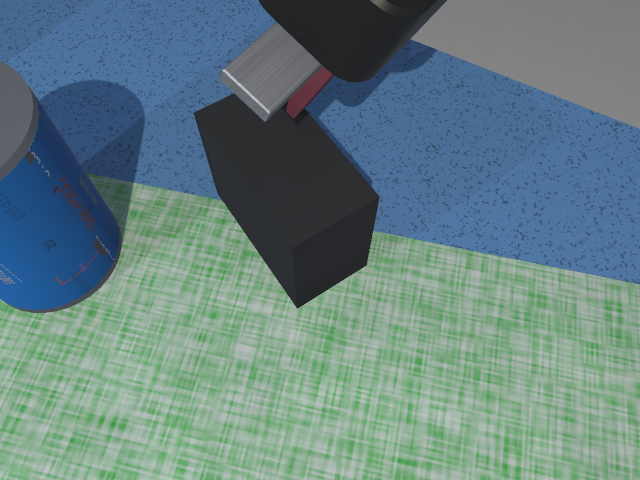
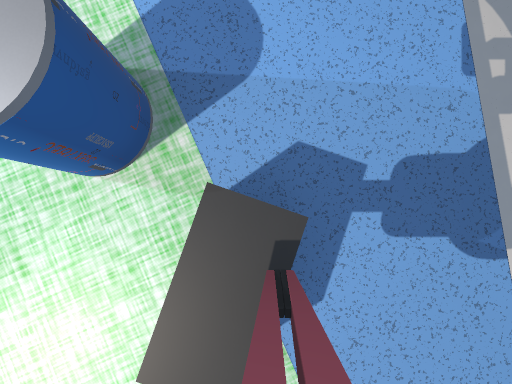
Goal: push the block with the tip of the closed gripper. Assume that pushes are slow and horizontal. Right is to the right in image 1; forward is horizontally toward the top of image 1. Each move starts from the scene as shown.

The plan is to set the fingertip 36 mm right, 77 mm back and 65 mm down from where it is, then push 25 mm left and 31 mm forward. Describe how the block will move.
It slides along with almost no turn.

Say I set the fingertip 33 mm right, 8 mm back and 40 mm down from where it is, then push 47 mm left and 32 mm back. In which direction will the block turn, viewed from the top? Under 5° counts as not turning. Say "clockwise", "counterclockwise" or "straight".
clockwise

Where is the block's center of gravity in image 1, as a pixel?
[286, 194]

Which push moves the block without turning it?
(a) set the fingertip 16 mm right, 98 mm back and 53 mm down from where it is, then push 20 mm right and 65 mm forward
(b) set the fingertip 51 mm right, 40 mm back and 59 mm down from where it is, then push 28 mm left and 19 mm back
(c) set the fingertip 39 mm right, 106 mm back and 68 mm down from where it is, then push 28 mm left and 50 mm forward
(c)

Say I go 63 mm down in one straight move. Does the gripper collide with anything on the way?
Yes

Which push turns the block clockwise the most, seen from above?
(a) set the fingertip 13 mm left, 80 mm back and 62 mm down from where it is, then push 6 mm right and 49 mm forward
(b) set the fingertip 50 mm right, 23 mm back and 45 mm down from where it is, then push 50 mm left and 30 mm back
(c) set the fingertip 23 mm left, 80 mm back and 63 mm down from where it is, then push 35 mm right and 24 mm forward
(b)
